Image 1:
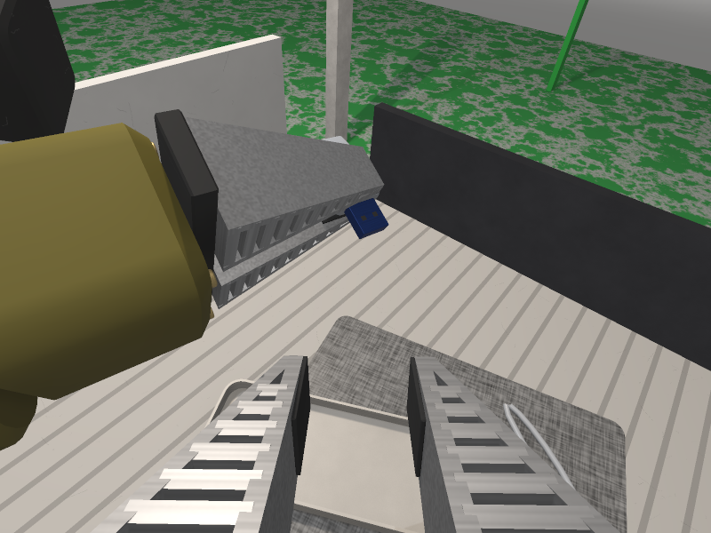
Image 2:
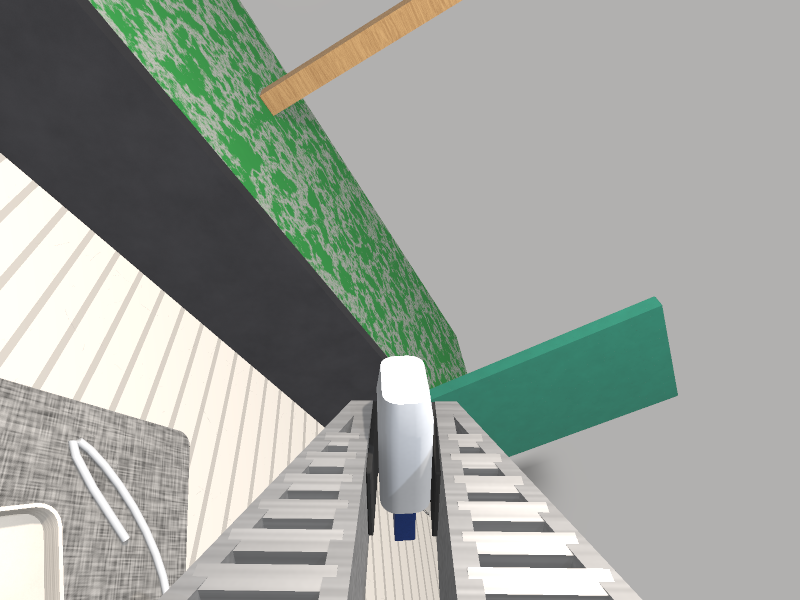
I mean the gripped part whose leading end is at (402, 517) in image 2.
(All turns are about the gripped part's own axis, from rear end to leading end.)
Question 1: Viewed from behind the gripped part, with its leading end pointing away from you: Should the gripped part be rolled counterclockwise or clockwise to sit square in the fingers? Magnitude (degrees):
clockwise, 5°
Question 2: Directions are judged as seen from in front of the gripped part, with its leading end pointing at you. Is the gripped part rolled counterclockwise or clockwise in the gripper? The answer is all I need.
clockwise
